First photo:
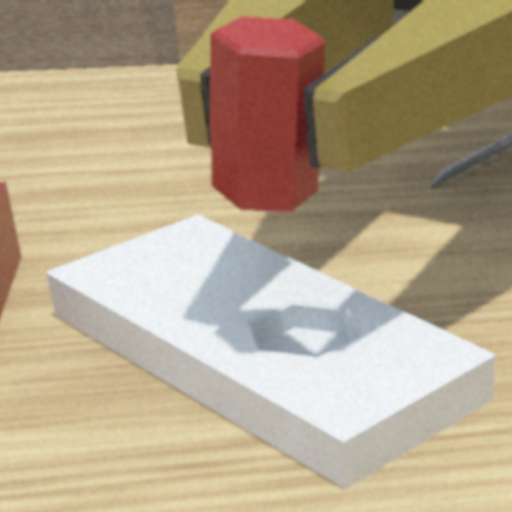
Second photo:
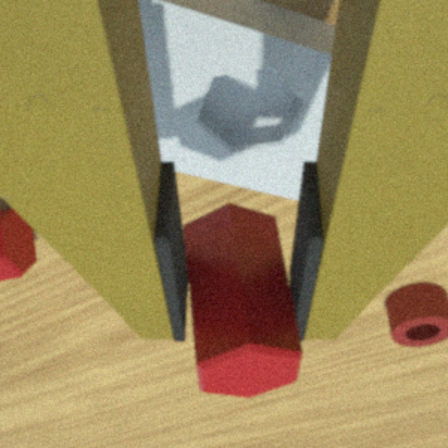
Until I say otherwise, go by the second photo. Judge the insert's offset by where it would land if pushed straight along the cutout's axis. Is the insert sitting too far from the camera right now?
Yes

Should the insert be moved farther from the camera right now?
No

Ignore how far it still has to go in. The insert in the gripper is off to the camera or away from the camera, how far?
Away from the camera, 3.9 mm.

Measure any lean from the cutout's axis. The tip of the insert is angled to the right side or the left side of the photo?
It is angled to the left side.

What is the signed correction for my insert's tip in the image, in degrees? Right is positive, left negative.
6°

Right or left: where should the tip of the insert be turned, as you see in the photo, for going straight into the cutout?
right

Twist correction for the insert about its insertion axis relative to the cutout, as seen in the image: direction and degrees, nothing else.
clockwise 20°

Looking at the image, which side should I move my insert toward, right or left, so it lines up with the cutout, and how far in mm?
Right, 5.0 mm
